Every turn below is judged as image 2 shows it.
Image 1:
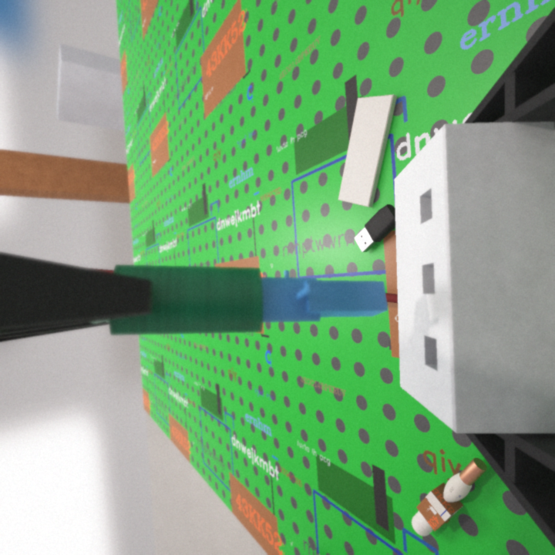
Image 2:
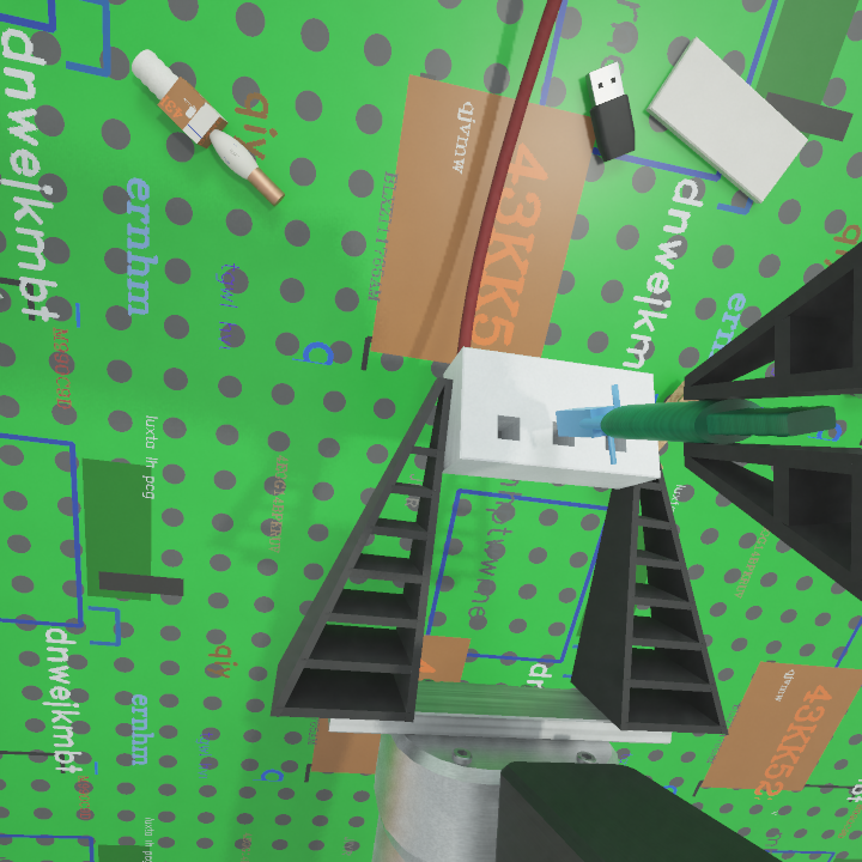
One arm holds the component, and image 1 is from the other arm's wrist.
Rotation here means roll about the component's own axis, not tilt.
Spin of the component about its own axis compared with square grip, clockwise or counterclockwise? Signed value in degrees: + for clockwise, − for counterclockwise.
-8
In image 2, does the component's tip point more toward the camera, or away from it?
away
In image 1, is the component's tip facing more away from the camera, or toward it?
away
